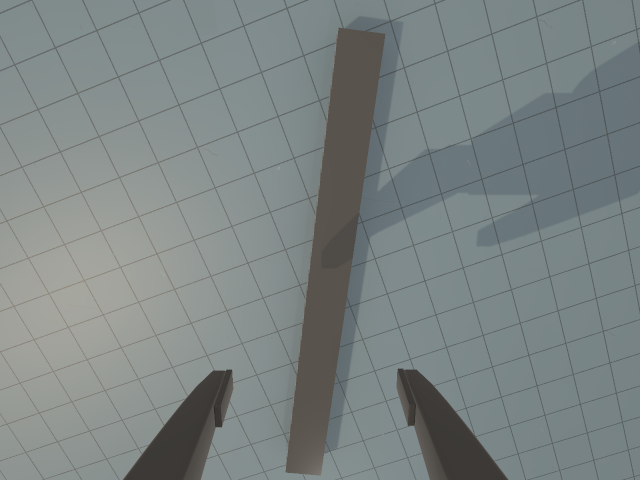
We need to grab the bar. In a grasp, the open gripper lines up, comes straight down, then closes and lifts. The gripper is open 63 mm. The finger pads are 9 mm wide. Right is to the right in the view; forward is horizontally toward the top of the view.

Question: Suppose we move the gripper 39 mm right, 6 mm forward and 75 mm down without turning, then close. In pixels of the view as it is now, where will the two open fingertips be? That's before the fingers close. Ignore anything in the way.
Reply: [328, 288] and [443, 288]

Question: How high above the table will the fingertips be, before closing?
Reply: 5 mm

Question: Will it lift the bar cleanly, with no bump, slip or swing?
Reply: No
